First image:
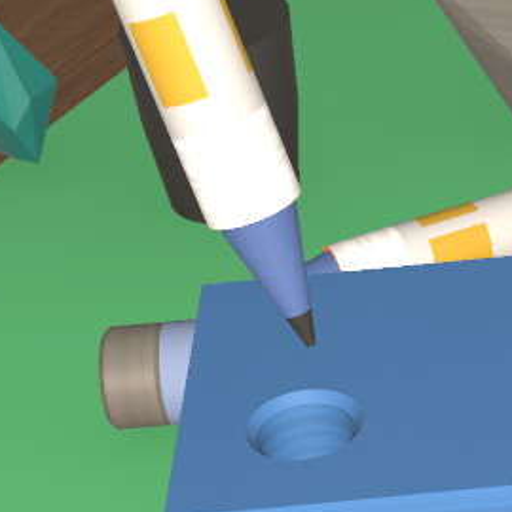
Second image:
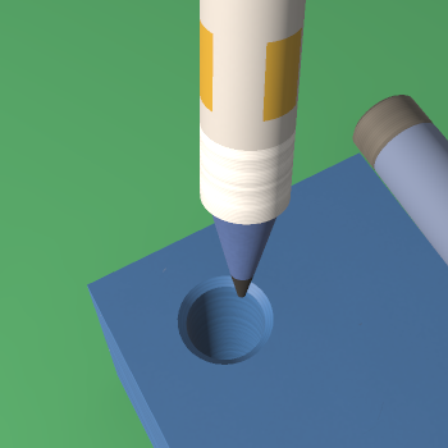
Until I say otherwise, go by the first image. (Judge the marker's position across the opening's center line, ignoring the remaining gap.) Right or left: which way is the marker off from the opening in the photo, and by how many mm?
Right, 3 mm
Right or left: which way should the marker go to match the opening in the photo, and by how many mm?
Left, 3 mm
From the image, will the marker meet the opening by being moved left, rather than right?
Yes
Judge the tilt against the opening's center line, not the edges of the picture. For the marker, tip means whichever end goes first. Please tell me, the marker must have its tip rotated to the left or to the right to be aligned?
To the left.
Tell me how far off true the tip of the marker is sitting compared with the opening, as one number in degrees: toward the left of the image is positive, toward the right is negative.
-12°
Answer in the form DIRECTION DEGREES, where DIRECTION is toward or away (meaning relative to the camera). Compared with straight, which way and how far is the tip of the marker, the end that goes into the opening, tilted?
toward 12
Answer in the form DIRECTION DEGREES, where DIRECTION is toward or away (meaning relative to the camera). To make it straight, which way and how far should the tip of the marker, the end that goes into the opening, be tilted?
away 12
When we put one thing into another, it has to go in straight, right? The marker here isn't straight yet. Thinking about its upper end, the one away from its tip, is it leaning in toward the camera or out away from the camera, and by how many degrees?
Out away from the camera, 12 degrees.
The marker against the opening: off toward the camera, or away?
away
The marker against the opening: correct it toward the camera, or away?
toward the camera
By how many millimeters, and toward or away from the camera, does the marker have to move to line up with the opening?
2 mm toward the camera.
